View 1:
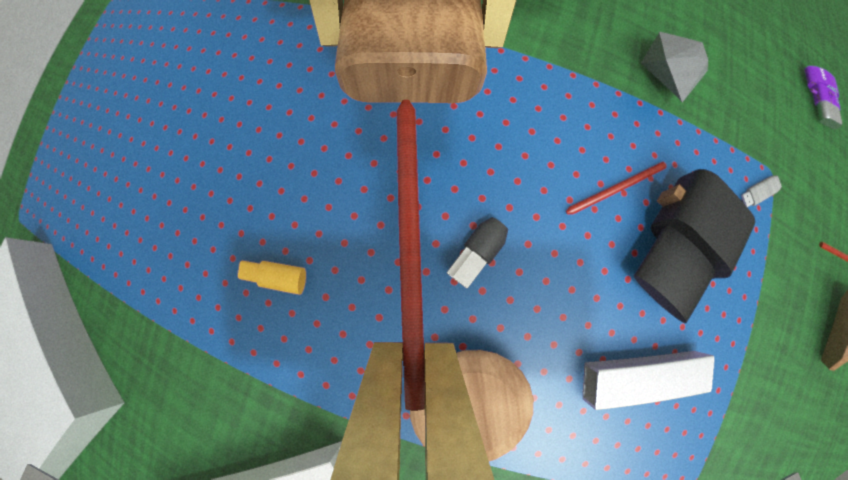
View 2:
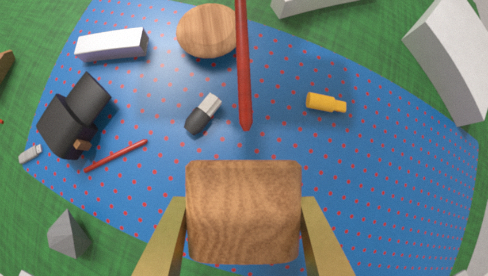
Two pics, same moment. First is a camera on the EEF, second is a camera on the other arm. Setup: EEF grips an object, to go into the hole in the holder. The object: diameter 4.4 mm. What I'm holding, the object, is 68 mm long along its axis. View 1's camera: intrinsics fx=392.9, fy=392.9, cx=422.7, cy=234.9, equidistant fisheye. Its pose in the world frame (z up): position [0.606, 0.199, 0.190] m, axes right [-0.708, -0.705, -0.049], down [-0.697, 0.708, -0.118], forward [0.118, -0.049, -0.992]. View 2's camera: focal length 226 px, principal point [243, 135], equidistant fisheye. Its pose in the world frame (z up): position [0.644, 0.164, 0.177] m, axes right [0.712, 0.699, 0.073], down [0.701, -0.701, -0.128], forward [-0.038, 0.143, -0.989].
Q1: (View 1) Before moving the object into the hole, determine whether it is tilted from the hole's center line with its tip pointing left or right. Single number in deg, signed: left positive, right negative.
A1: 2.4
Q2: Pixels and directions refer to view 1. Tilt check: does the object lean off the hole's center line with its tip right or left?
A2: Left
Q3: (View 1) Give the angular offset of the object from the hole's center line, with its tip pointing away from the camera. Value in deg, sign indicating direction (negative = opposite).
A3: 1.4
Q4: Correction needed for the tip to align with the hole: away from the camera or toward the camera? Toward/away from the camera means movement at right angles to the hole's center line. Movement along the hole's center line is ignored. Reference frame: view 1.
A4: Away
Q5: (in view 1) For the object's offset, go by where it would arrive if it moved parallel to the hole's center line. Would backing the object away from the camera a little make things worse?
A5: No
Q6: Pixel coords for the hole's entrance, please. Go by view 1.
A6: [406, 72]
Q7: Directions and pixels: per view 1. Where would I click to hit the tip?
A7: [405, 101]
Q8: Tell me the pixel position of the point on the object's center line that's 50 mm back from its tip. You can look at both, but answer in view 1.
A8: [412, 323]
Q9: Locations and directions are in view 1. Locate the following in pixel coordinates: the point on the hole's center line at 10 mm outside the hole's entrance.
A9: [405, 106]
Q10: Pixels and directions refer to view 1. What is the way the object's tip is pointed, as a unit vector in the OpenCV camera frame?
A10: [-0.04, -0.98, 0.19]
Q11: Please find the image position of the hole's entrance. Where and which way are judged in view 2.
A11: [246, 161]
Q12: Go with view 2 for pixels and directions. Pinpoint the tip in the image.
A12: [246, 131]
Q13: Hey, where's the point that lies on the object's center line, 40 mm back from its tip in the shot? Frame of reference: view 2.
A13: [241, 19]
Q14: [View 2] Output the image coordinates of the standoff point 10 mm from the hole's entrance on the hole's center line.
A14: [246, 130]
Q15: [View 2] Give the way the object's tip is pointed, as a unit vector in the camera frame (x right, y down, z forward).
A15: [0.04, 1.00, -0.06]
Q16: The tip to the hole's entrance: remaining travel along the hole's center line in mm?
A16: 9.6 mm
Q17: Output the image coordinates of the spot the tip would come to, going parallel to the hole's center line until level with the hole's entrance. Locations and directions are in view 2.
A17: [246, 161]
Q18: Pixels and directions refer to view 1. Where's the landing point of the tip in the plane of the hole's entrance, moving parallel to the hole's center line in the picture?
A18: [406, 67]
